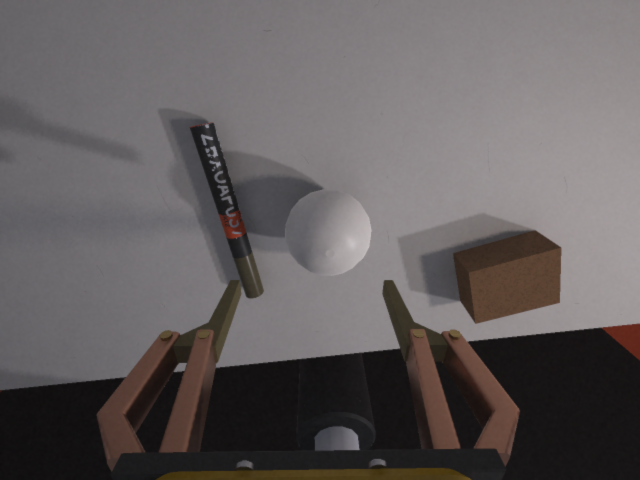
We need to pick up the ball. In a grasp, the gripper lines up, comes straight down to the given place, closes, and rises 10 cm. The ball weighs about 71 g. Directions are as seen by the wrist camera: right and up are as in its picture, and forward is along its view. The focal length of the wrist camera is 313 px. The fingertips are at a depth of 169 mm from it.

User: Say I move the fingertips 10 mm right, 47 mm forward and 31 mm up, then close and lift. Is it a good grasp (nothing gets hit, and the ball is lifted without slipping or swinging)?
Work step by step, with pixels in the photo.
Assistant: Open fingertips: [272, 231] and [383, 232]
Their height above the table: 36 mm
Way in: clear.
The fingers overlap it by 24 mm from their tips.
Width at the pads: 58 mm
Once gripped, the pads press on it about 10° from head-on.
Weight: about 71 g
Center of mass: [328, 232], 4 mm horizontally from the middle of where it's gripped
The pads can hold that.
Answer: Yes.
